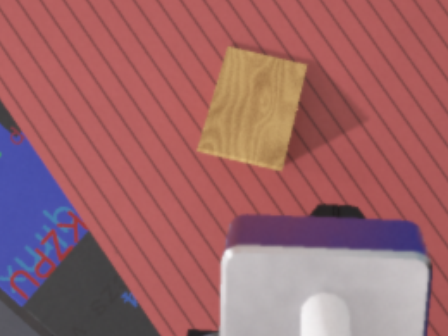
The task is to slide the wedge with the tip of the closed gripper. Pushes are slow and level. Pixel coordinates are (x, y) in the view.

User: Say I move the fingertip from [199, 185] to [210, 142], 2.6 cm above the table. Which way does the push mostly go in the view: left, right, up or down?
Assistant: up

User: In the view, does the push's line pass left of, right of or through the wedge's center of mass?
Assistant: Left of it

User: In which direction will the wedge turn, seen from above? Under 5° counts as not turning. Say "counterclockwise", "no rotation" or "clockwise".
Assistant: clockwise
